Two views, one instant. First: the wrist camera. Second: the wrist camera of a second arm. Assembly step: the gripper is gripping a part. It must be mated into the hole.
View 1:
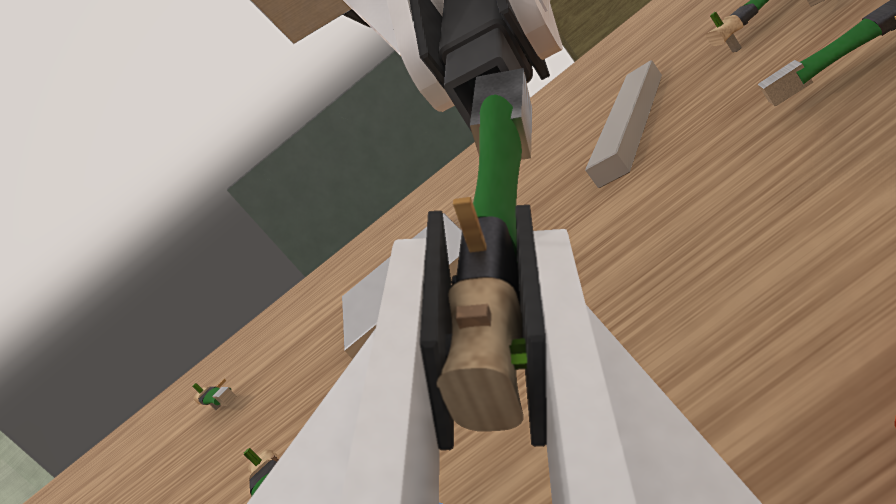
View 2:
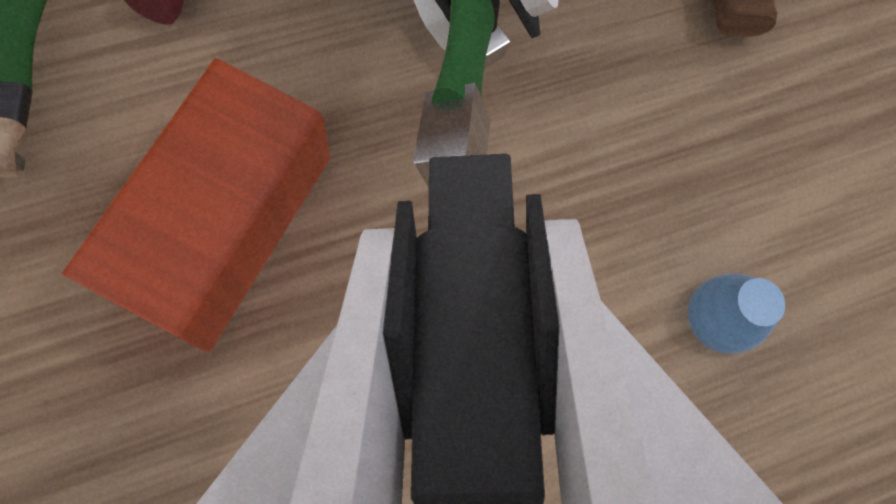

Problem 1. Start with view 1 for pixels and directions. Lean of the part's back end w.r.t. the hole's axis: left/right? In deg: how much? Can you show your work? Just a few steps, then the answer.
Leading end at (504, 91)
50 mm back along its center line: (487, 318)
If it were straight, that would be at (517, 288)
The difference has a component of 31.0 px left
At about 8.38 px/mm, that's 31.0 / 8.38 = 3.7 mm
Its back end leans asin(3.7 / 50) = 4° that way, so its leading end points right
So: left, 4 degrees
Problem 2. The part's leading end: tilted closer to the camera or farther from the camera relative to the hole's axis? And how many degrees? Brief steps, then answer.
Leading end at (504, 91)
50 mm back along its center line: (487, 318)
If it were straight, that would be at (517, 288)
The difference has a component of 31.7 px farther from the camera
At about 6.07 px/mm, that's 31.7 / 6.07 = 5.2 mm
Its back end leans asin(5.2 / 50) = 6° that way, so its leading end points closer to the camera
So: closer, 6 degrees
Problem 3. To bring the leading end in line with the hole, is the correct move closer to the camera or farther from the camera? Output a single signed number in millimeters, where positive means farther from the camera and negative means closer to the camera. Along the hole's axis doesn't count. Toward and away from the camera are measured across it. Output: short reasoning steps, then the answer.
View 1: leading end at (504, 91), hole at (486, 97)
View 2: leading end at (448, 176), hole at (471, 179)
Let g be the gap along the axis, d the offset away from view 1's camera, and s the offset to the right in view 1
s ≈ 3.1 mm
In view 1 it looks -0.8 mm out along the axis: 0.45 g + 0.89 d - 0.02 s = -0.8
In view 2 it looks 0.5 mm out along the axis: 0.81 g - 0.52 d - 0.27 s = 0.5
Solving: g = 0.8 mm, d = -1.3 mm
So: 1.3
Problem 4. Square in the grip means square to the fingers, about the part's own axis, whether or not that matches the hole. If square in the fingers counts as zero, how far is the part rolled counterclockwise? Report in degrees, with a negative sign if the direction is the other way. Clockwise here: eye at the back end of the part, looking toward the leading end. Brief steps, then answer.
Across its leading end, its midline runs from (482, 95) to (526, 87)
Square in the fingers, that would run from (482, 92) to (527, 91)
So it's rolled about 10° counterclockwise
So: 10
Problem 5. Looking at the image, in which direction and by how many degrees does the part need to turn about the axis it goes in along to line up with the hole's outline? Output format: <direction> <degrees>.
counterclockwise 15
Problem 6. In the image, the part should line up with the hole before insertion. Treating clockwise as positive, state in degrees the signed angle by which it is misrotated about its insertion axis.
+15°
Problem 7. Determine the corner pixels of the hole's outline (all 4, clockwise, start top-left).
(452, 88), (497, 65), (520, 105), (476, 127)
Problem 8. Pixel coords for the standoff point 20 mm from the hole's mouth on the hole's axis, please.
(487, 158)
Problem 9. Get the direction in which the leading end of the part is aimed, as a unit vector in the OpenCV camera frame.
[0.10, -0.71, 0.69]
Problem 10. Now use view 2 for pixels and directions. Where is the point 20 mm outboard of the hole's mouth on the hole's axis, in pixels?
(468, 77)
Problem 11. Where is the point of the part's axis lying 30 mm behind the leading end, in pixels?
(468, 39)
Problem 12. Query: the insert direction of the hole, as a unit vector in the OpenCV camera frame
[0.00, 0.87, -0.50]
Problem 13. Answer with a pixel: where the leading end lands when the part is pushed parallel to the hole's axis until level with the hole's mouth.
(448, 181)
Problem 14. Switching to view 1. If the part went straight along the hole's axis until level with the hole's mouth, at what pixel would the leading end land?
(504, 89)
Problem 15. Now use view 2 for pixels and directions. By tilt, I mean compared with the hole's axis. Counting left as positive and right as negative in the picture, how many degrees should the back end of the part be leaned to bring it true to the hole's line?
7°
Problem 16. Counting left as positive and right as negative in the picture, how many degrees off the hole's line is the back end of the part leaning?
-7°
